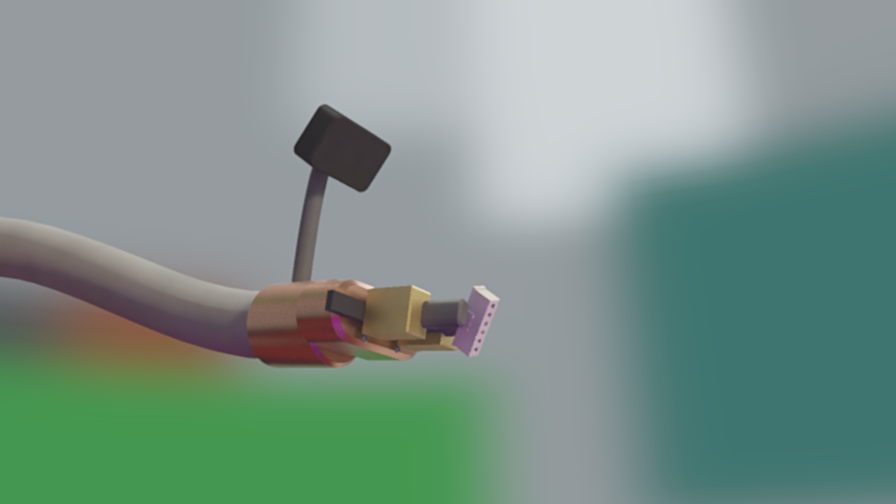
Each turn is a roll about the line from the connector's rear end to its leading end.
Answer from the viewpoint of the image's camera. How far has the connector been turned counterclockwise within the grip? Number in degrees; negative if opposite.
19
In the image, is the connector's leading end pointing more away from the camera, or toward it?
Toward
